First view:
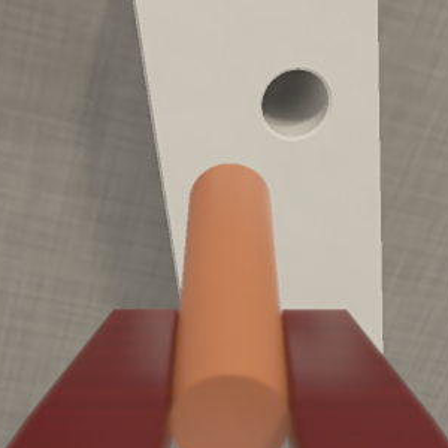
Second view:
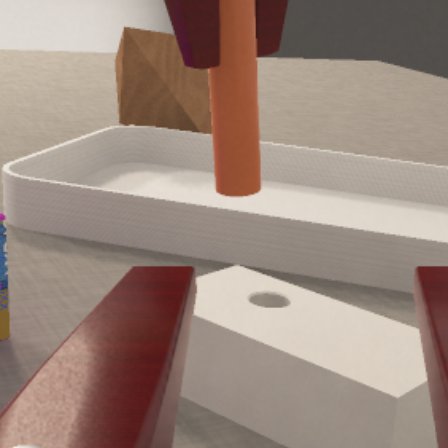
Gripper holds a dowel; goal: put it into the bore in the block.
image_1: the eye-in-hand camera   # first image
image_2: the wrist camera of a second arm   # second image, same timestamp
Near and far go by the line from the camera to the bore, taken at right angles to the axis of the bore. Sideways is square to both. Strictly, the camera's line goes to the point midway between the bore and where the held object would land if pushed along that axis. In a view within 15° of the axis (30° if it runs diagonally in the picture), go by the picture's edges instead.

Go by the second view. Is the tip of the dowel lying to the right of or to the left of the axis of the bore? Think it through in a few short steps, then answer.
Tip at (238, 188), bore at (269, 299)
Gap along the axis ≈ 34.0 mm
Pushed straight in, it lands at (230, 313)
Its miss has a component of 38.0 px left
Scale that way ≈ 3.67 px/mm
Offset = 38.0 / 3.67 = 10.4 mm
=> left
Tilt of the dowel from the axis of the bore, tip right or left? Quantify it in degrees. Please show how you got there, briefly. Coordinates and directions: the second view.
Tip at (238, 188)
30 mm back along its center line: (232, 68)
If it were straight, that would be at (246, 66)
The difference has a component of 12.8 px left
At about 4.21 px/mm, that's 12.8 / 4.21 = 3.0 mm
Its tail end leans asin(3.0 / 30) = 6° that way, so its tip points right
=> 6° right
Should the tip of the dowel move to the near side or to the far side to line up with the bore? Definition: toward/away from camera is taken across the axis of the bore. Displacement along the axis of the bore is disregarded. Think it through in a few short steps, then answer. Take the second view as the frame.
The second view: tip at (238, 188), bore at (269, 299)
The first view: tip at (229, 201), bore at (295, 104)
Let g be the gap along the axis, d the offset away from the second view's camera, and s the offset to the right in the second view
s ≈ -10.4 mm
In the second view it looks 27.1 mm out along the axis: 0.93 g + 0.36 d + 0.01 s = 27.1
In the first view it looks -14.8 mm across the axis (right is positive): 0.97 d + 0.23 s = -14.8
Solving: g = 34.2 mm, d = -12.8 mm
=> far side
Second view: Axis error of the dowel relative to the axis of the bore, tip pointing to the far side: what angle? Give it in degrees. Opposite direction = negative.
6
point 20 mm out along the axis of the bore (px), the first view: (321, 147)
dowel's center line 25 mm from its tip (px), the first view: (229, 289)
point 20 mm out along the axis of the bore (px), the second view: (275, 230)
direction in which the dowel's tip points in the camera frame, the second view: [0.01, 0.89, 0.46]
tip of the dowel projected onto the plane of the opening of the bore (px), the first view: (201, 120)
